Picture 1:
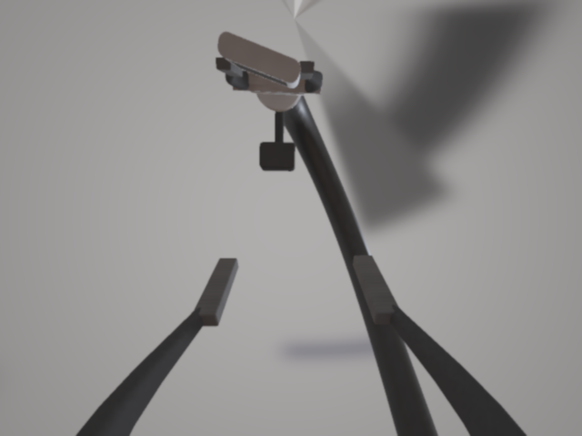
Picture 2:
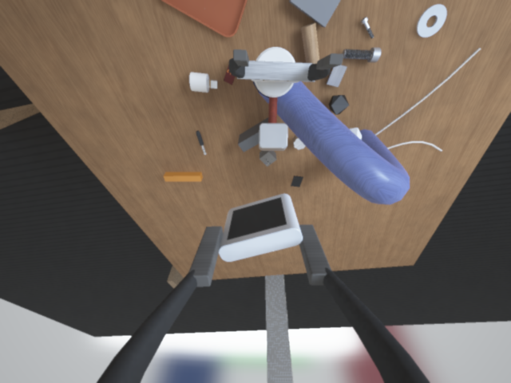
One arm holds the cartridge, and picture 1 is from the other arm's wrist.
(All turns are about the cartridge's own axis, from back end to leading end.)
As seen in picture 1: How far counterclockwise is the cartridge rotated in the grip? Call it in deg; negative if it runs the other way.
-17
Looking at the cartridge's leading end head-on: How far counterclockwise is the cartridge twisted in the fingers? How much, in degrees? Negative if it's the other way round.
-17
